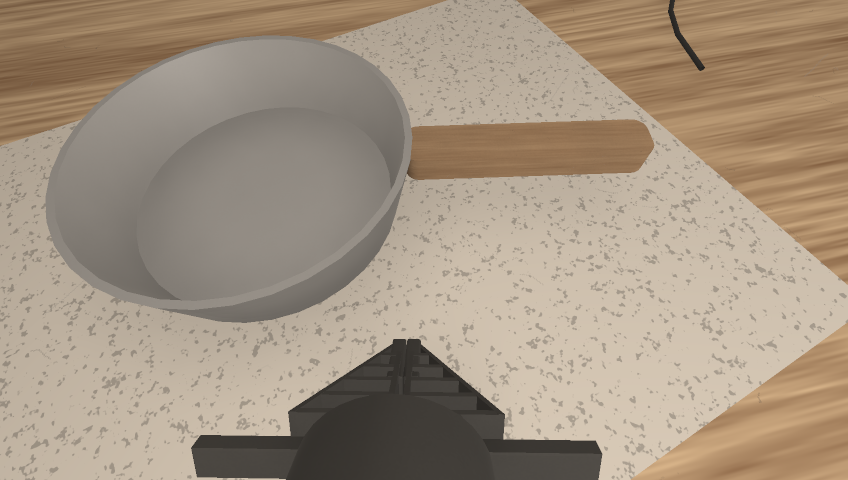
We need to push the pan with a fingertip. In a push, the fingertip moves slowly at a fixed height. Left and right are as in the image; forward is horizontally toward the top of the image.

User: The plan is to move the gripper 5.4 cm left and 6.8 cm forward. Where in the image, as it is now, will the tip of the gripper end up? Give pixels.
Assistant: (304, 222)

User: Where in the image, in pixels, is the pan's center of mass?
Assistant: (274, 181)

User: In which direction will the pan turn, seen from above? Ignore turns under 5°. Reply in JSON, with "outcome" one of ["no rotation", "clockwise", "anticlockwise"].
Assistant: {"outcome": "no rotation"}
